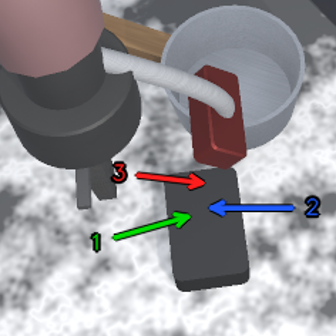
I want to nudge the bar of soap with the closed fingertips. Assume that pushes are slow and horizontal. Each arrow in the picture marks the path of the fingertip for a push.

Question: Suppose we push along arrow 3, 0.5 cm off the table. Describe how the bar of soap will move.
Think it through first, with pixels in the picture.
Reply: The push goes from (138, 175) to (202, 182).
In the picture, it goes mostly right.
The center of mass is at (206, 228). Projected to the push's height, it's at (207, 232).
The push's line passes above the center of mass.
Pushing right, above the center of mass, turns it clockwise.
Answer: It slides, and turns clockwise by about 30° (seen from above).
